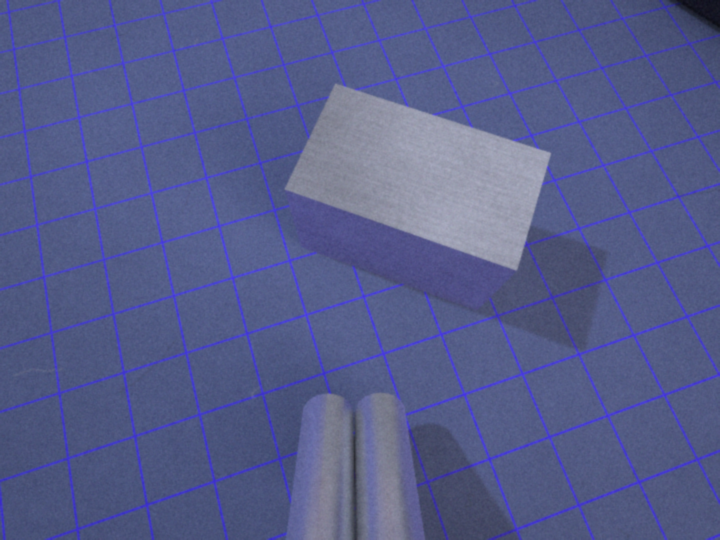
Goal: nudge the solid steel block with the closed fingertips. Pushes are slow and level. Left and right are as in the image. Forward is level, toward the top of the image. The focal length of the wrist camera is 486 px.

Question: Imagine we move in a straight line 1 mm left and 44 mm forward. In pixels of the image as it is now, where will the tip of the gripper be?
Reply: (350, 230)

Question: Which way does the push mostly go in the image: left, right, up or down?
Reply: up

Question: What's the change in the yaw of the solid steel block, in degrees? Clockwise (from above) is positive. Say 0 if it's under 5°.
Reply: 28
